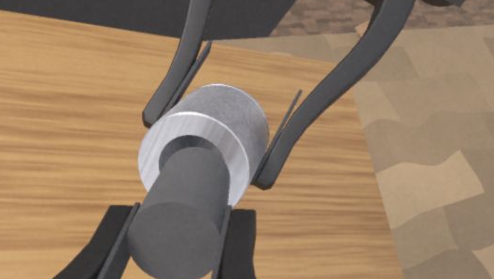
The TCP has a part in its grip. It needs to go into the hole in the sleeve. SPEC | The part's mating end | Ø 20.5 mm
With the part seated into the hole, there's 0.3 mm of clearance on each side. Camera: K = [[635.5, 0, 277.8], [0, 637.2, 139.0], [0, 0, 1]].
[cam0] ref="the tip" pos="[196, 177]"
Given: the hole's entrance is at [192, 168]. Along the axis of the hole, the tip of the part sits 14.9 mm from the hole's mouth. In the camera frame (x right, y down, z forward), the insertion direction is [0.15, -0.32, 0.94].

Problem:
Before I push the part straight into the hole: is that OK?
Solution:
No. Tilt the part's rear end 7° left and 5° up in the image, pivoting on its tip. Shift the part 6 mm left and 3 mm down in the image. Then slide it straight in.
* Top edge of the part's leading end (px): [194, 146]
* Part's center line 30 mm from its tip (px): [176, 236]
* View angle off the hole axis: 27°
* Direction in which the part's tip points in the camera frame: [0.04, -0.40, 0.92]
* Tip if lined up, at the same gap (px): [177, 187]
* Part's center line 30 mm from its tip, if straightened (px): [161, 226]
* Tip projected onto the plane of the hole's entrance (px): [210, 159]
